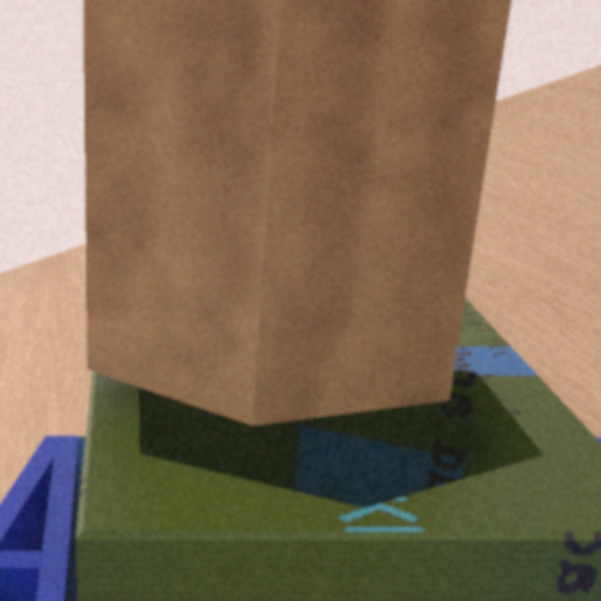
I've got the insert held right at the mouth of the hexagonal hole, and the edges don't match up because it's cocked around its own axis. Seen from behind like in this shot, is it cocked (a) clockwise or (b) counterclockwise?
a
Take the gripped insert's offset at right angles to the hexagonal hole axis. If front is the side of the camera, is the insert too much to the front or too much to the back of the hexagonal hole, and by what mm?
Too much to the back, 7.2 mm.
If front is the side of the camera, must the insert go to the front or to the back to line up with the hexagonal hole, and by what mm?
To the front, 7.2 mm.
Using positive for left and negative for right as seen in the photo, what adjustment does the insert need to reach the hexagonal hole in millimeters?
-4.8 mm
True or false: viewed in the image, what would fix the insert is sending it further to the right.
True
